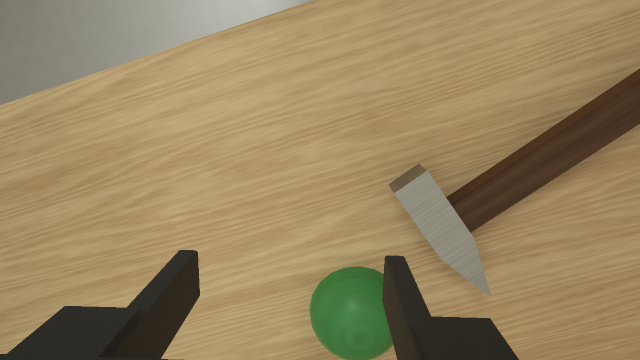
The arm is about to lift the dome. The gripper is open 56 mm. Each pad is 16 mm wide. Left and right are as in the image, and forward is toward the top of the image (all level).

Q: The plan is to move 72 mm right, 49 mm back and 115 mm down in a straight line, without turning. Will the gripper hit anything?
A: No
